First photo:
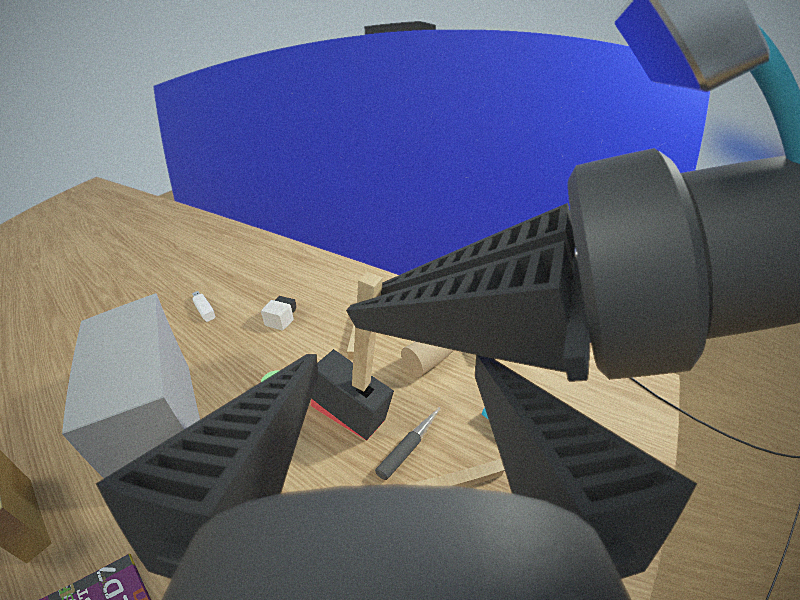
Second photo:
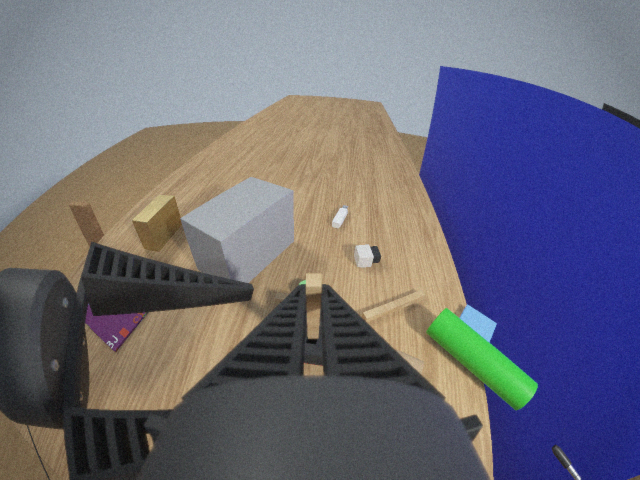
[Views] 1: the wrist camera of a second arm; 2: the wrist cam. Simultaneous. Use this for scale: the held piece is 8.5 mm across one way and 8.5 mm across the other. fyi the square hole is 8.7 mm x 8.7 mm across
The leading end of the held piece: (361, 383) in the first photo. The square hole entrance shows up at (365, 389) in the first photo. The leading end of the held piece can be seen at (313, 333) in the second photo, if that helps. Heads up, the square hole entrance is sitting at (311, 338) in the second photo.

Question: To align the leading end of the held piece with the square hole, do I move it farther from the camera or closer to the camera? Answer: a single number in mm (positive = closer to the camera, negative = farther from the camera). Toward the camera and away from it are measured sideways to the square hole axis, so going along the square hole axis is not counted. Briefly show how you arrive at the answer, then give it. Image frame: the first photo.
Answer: The first photo: leading end at (361, 383), square hole at (365, 389)
The second photo: leading end at (313, 333), square hole at (311, 338)
Let g be the gap along the axis, d the offset away from the first photo's camera, and s the offset to the right in the first photo
s ≈ -3.0 mm
In the first photo it looks 3.3 mm out along the axis: 0.56 g + 0.83 d + 0.01 s = 3.3
In the second photo it looks 1.1 mm across the axis (right is positive): 0.95 d + 0.32 s = 1.1
Solving: g = 2.7 mm, d = 2.2 mm
Answer: 2.2
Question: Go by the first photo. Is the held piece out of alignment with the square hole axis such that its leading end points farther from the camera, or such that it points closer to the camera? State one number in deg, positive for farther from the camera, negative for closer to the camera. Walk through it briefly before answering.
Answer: If it were straight, the held piece would be seen about 35° from end-on
It's seen about 36° from end-on
Its back end leans 36 - 35 = 1° farther from the camera, so its leading end points closer to the camera
Answer: -1
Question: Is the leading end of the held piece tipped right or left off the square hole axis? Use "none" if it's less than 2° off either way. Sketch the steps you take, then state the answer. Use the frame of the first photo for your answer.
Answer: Leading end at (361, 383)
50 mm back along its center line: (366, 326)
If it were straight, that would be at (370, 329)
The difference has a component of 4.9 px left
At about 1.93 px/mm, that's 4.9 / 1.93 = 2.5 mm
Its back end leans asin(2.5 / 50) = 3° that way, so its leading end points right
Answer: Right
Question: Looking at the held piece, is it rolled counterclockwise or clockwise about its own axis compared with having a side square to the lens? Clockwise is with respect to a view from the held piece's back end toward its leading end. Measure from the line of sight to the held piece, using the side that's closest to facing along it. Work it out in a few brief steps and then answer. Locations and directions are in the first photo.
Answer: Across its leading end, its midline runs from (355, 380) to (367, 386)
Square to the camera, that would run from (354, 383) to (368, 384)
So it's rolled about 25° clockwise
Answer: Clockwise
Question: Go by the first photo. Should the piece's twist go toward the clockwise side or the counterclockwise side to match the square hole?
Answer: clockwise
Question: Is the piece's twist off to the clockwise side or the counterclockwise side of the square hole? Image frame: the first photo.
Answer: counterclockwise
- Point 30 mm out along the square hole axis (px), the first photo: (370, 360)
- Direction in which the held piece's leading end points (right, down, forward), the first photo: [-0.12, 0.77, 0.63]
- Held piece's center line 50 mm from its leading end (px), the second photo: (313, 306)
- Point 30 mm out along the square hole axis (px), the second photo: (311, 326)
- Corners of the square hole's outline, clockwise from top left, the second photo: (307, 333), (317, 334), (316, 344), (305, 342)
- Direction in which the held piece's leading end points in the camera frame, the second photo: [-0.01, 0.66, 0.75]
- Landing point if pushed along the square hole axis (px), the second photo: (313, 334)
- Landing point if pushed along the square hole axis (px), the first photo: (360, 386)
